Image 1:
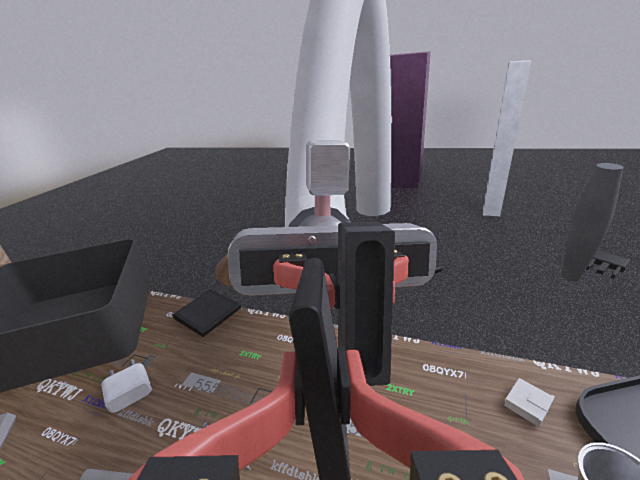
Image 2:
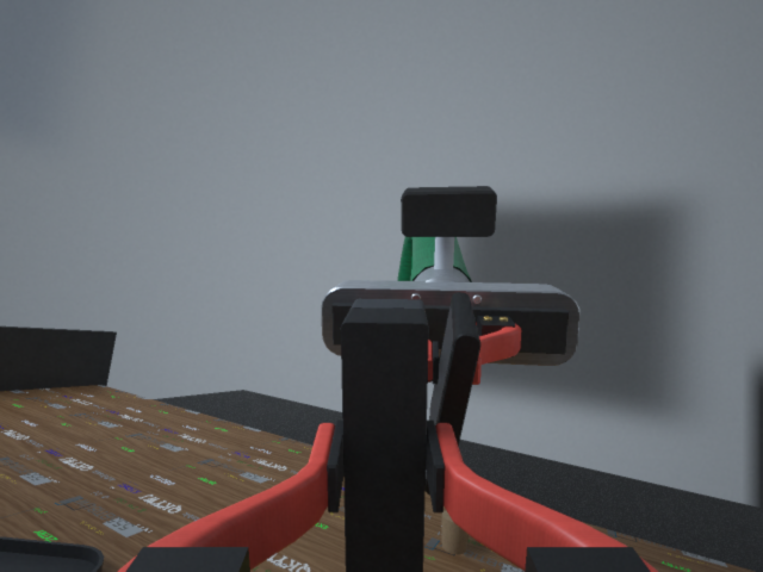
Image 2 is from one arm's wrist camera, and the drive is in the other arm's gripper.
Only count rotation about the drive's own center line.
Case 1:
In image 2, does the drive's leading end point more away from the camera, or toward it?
Toward
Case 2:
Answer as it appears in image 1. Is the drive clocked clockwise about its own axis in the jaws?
No
